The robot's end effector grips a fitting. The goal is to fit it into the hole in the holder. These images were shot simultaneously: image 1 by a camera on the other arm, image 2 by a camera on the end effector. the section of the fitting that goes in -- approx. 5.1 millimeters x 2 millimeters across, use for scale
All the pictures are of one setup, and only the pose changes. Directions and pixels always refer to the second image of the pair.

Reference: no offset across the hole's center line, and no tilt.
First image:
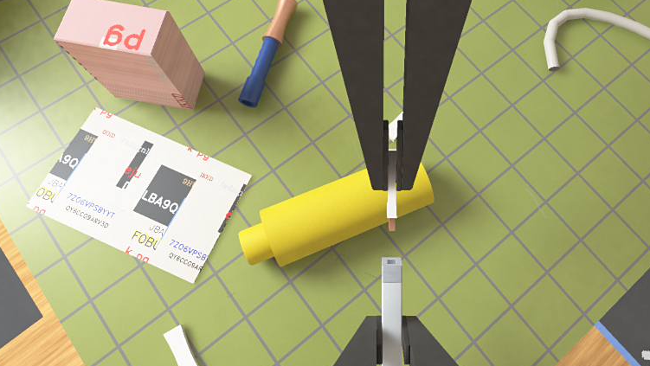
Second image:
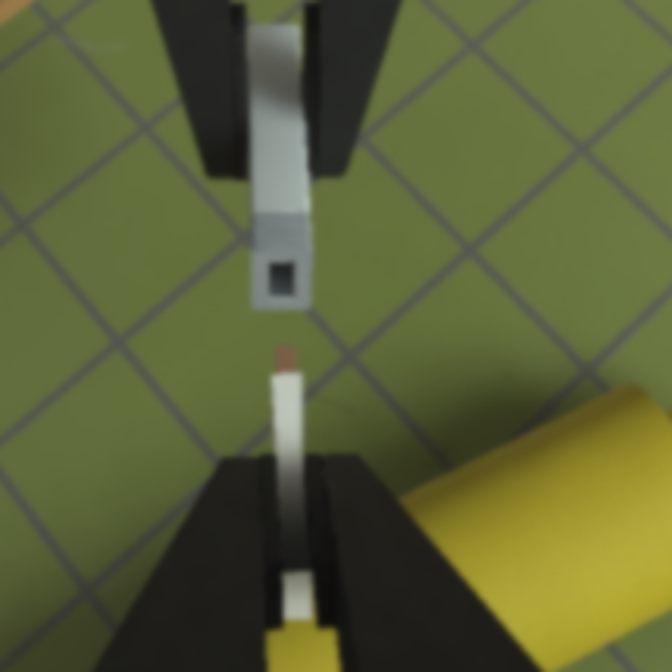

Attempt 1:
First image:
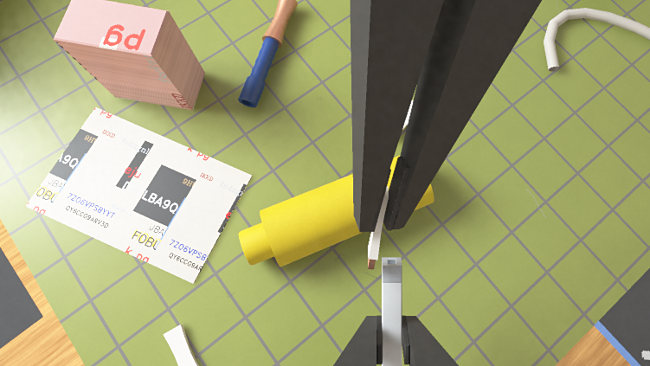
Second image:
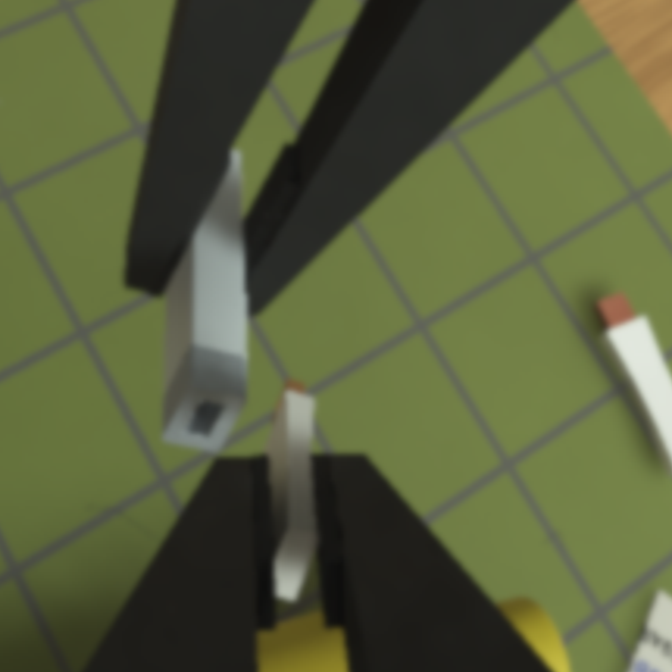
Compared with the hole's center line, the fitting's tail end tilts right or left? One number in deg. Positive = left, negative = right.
2
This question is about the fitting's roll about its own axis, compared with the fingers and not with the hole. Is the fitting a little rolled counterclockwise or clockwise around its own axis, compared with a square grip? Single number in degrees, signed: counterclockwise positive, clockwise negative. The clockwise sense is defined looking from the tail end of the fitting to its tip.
-19
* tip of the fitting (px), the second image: [288, 399]
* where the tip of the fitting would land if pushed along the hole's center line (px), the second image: [288, 391]
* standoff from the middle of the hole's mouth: 1.0 mm

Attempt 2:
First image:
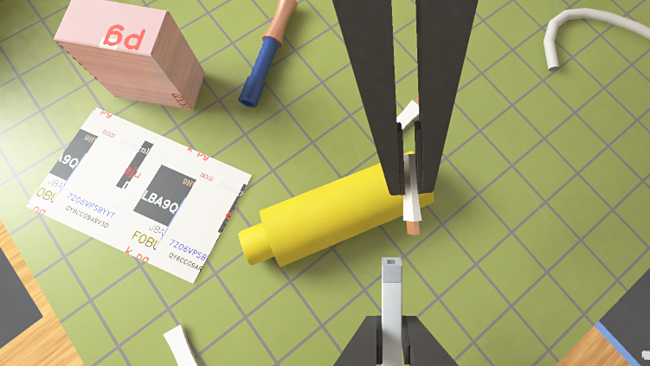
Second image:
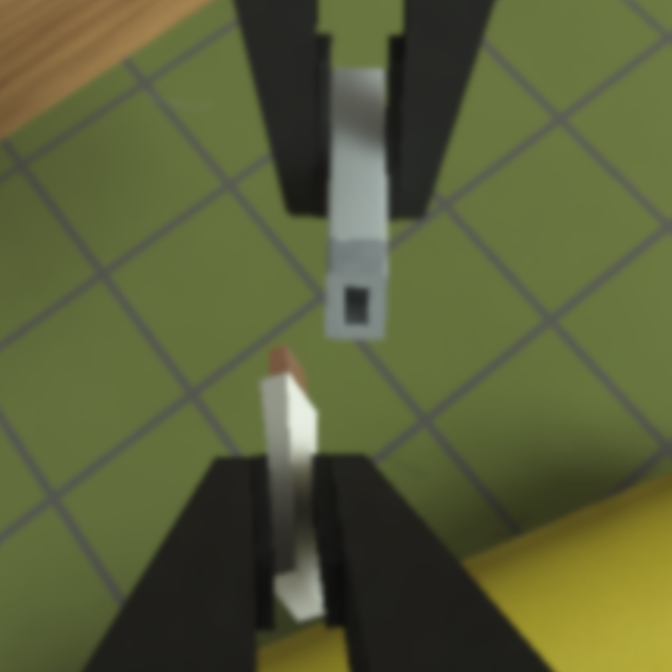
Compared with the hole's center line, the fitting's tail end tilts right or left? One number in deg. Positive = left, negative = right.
-4
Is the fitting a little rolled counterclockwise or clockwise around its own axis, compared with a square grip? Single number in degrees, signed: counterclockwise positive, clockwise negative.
24
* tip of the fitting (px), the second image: [287, 360]
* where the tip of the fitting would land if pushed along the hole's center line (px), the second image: [290, 295]
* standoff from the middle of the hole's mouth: 9.8 mm

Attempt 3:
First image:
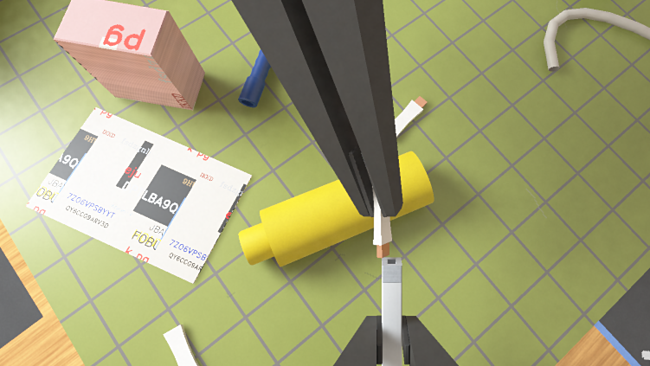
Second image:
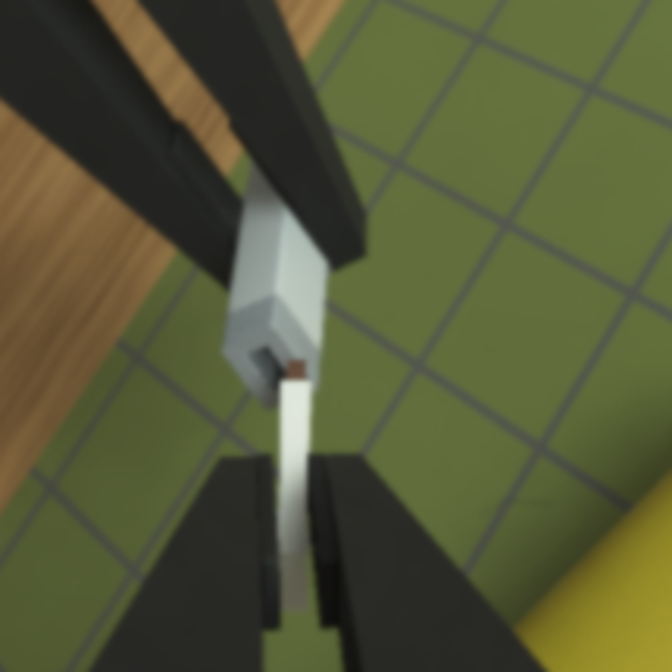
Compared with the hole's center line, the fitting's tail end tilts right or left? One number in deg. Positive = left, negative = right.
-3
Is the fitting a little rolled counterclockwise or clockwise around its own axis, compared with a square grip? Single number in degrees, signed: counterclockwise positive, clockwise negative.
0
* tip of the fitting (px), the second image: [296, 376]
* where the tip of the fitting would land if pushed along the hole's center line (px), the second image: [297, 367]
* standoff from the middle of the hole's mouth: 1.5 mm
